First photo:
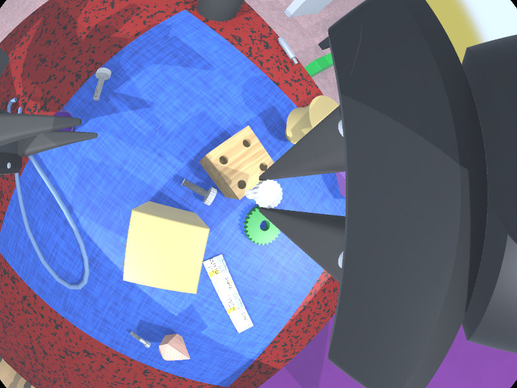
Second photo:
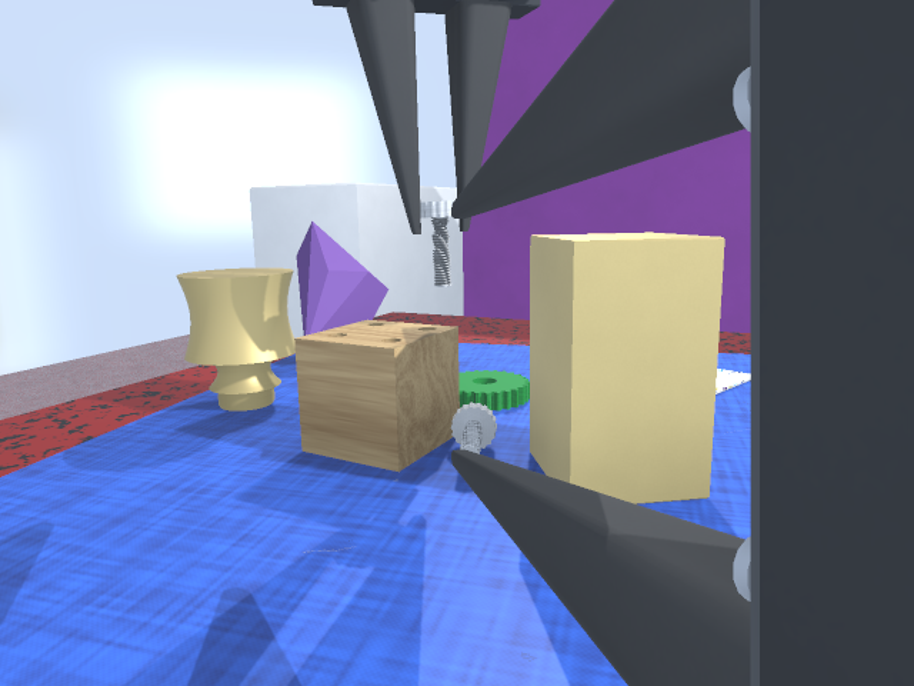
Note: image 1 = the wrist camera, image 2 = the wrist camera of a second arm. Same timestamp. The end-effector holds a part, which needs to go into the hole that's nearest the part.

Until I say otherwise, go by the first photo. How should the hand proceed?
Move the part 8.0 mm up in the image and 0.6 mm closer to the camera. Then slide it straight in.
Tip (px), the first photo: (249, 193)
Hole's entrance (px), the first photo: (241, 184)
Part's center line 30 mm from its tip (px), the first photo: (266, 193)
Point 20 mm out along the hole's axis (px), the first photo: (250, 184)
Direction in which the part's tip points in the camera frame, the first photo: [-0.41, 0.00, 0.91]
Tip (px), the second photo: (443, 285)
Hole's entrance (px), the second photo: (427, 328)
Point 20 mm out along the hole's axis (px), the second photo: (426, 283)
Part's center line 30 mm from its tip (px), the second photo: (439, 216)
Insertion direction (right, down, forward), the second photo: [0.02, 0.98, 0.19]
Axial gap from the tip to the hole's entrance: 18.3 mm
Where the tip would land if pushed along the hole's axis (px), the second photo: (443, 327)
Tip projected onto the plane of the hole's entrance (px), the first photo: (242, 193)
